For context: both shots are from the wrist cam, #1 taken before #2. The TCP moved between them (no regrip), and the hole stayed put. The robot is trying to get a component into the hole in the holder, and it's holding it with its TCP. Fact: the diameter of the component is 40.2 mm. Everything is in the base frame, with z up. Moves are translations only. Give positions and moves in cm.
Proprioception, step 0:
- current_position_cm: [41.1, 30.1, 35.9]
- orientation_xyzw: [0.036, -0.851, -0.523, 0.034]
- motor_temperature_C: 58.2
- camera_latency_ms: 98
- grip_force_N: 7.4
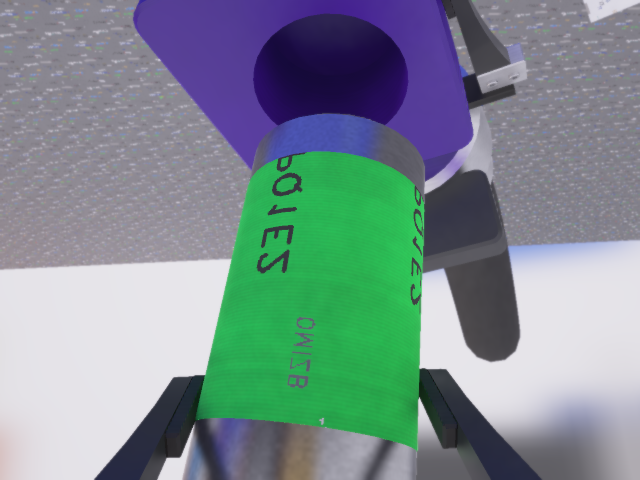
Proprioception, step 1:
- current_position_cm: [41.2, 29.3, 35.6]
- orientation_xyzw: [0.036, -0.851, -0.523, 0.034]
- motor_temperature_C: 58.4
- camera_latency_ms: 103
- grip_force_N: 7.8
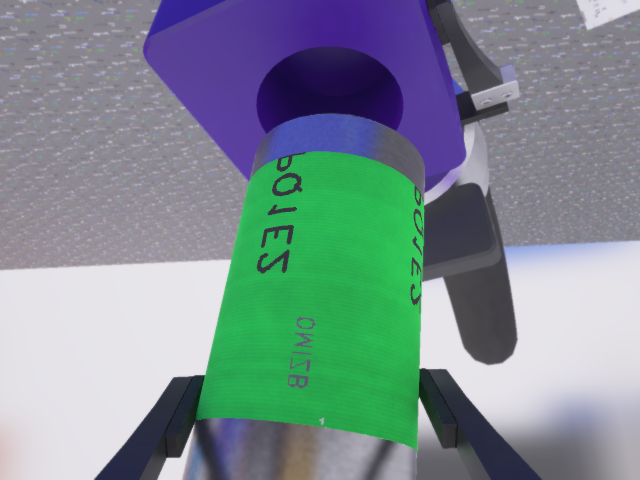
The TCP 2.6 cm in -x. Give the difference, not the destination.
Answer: [-2.6, 0.0, 0.0]

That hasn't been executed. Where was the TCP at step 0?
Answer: [41.1, 30.1, 35.9]
